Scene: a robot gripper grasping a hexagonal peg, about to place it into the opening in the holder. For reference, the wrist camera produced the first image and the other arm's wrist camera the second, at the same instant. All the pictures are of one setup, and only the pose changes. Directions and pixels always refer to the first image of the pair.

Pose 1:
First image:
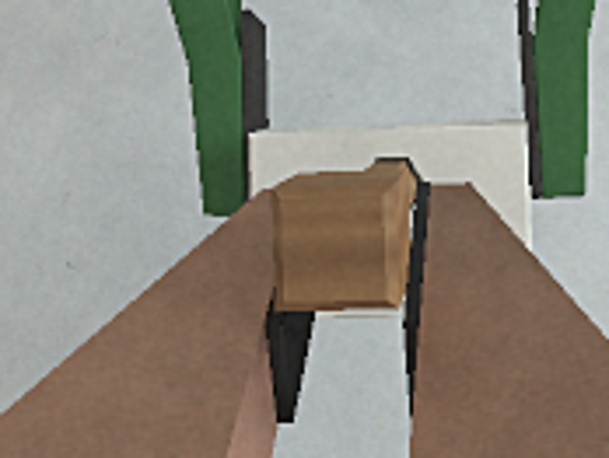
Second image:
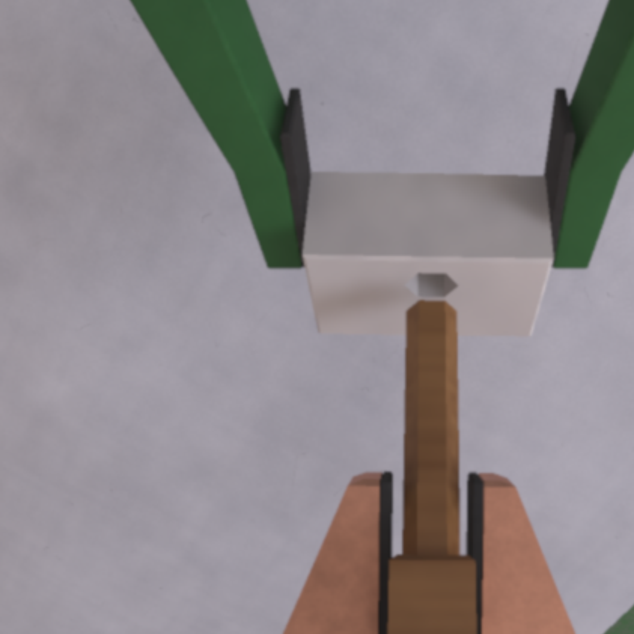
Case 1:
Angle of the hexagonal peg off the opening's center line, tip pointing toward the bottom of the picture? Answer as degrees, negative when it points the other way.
0

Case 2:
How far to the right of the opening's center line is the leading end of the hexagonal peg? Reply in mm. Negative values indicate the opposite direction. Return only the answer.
0.0

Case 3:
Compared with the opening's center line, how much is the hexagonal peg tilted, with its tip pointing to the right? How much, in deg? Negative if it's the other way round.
0

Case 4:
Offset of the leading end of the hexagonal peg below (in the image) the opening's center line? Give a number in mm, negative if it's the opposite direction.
0.0
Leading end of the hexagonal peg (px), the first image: (390, 188)

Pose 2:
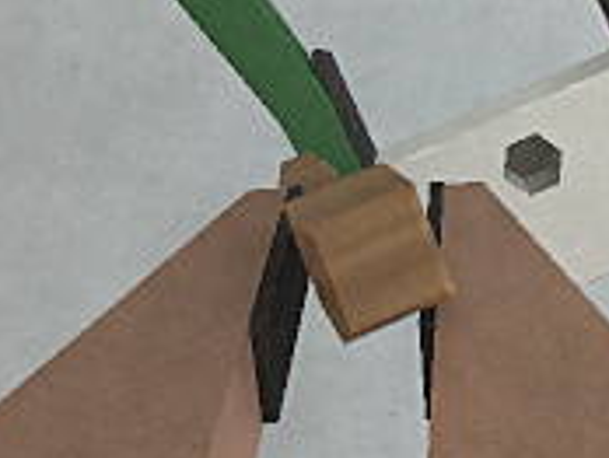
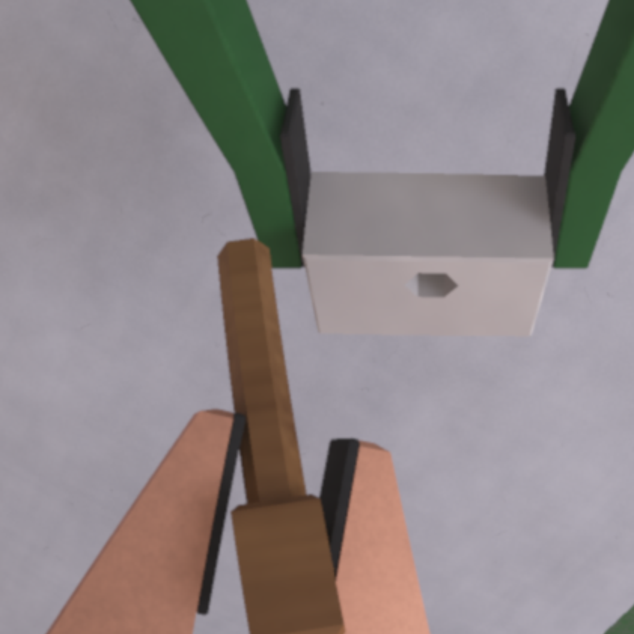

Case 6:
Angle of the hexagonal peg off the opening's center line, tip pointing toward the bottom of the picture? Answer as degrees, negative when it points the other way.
3

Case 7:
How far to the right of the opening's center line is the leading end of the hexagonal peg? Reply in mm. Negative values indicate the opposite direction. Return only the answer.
-31.1

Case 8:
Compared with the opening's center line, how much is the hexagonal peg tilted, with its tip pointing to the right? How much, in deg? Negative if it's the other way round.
-12

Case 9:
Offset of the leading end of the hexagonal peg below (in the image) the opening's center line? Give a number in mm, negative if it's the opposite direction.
2.0
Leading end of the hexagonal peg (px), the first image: (304, 180)

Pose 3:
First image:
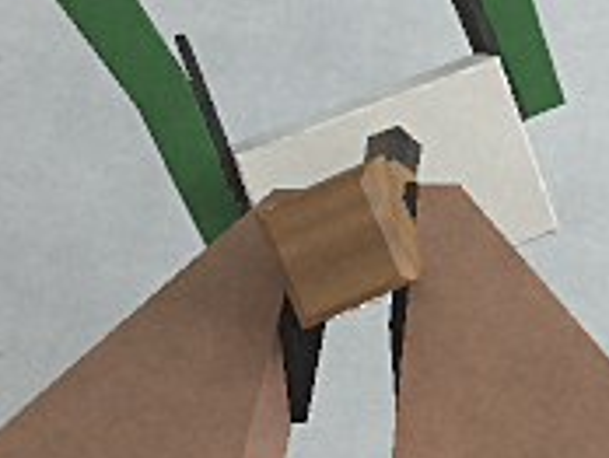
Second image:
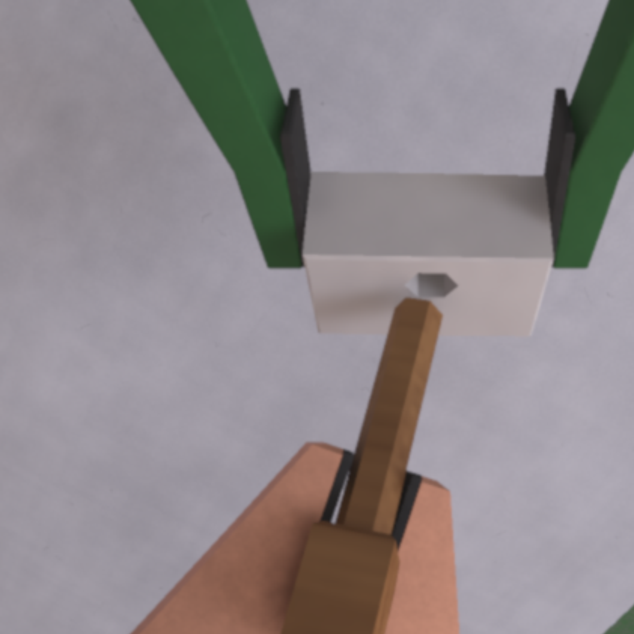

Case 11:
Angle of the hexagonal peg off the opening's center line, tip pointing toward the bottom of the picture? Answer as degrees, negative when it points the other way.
2

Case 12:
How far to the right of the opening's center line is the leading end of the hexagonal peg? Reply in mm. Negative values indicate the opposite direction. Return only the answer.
-0.7

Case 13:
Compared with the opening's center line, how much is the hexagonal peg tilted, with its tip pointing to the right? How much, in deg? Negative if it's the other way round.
13

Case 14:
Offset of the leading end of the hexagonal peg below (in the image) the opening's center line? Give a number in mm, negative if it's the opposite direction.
3.9
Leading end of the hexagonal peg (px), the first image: (390, 188)

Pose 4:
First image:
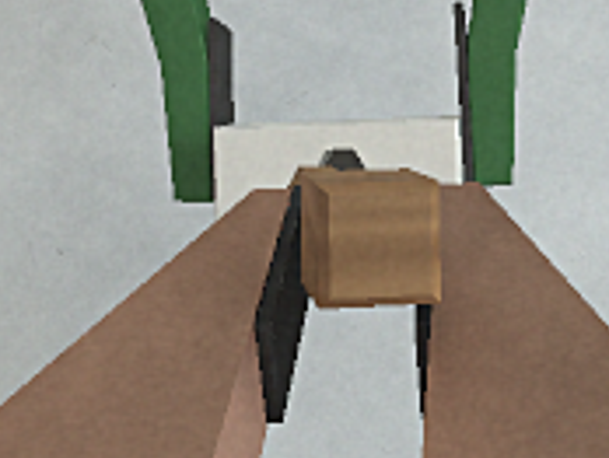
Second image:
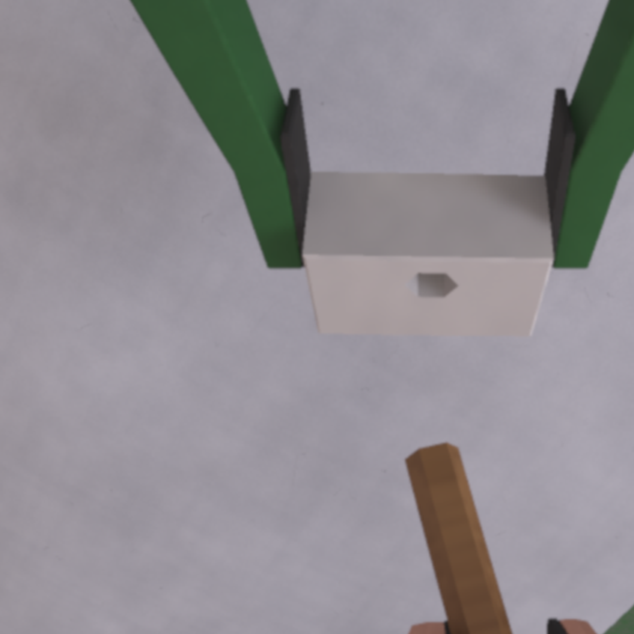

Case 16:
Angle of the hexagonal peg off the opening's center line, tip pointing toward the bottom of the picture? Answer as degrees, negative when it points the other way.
1

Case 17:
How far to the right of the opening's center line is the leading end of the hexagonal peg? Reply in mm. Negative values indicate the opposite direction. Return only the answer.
0.0

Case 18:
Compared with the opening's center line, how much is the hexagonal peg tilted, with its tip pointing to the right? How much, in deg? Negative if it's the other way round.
-14

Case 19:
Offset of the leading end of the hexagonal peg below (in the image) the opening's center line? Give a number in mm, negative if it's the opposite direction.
0.1
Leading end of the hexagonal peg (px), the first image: (314, 191)
